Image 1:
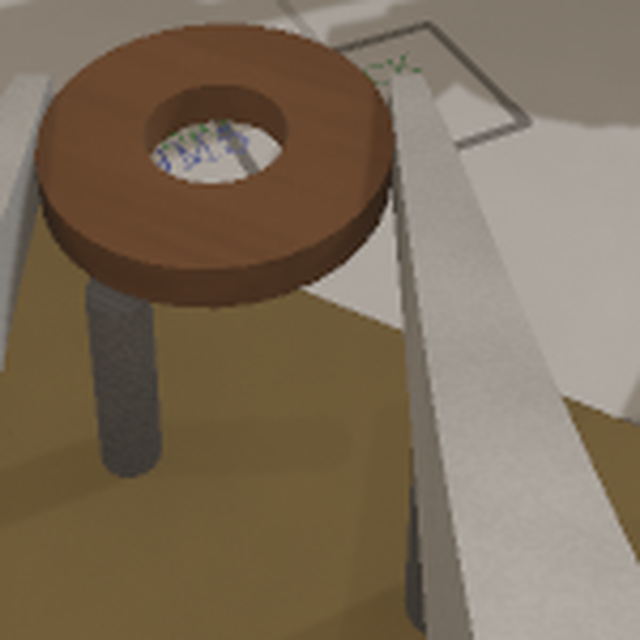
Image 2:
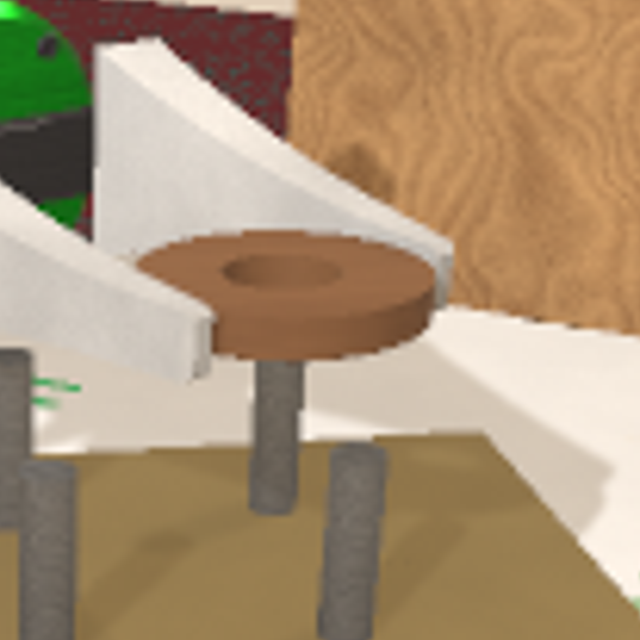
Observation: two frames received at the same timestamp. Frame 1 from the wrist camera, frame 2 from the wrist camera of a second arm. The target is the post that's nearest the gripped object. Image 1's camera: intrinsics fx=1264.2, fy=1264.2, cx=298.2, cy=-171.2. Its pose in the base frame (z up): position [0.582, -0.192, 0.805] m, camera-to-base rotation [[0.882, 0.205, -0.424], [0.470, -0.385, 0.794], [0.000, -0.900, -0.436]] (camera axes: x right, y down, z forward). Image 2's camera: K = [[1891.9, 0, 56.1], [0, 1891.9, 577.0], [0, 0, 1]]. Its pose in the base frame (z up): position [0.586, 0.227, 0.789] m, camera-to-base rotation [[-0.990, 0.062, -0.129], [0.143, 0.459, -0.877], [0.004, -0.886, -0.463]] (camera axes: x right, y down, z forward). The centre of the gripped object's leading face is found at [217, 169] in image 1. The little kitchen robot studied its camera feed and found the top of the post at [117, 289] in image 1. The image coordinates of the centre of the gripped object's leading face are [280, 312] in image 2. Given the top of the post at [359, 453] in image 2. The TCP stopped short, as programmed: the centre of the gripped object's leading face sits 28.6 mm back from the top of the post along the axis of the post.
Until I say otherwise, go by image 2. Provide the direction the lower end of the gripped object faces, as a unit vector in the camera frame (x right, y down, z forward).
[0.02, 0.90, 0.44]

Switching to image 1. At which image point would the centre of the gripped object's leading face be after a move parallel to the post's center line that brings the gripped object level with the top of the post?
[222, 313]

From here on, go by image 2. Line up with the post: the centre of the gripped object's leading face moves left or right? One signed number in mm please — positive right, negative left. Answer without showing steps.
15.5

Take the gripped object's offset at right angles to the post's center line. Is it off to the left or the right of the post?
left

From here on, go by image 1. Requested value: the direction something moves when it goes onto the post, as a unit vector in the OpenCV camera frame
[0.00, 0.90, 0.44]

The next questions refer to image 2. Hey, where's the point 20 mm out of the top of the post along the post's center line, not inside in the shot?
[368, 348]

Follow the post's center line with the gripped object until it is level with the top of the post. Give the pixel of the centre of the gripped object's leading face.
[271, 466]

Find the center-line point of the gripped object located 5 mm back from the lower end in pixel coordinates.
[281, 284]

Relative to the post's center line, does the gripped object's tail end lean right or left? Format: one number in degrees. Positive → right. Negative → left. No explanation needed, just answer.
-1

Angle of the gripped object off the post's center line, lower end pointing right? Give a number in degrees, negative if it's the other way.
1

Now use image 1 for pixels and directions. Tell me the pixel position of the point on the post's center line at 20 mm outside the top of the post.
[109, 191]

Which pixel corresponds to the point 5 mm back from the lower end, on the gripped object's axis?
[216, 143]

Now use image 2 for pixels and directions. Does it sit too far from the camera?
No.

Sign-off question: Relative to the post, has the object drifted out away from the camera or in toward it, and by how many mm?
In toward the camera, 8.4 mm

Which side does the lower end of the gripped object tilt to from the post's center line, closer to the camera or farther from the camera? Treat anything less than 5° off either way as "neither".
neither

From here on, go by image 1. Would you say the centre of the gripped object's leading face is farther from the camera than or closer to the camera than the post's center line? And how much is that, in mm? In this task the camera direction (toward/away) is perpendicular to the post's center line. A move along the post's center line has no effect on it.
Closer, 7.2 mm

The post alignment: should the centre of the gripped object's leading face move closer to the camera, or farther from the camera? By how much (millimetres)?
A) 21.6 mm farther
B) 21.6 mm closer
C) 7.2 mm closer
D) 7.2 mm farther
D
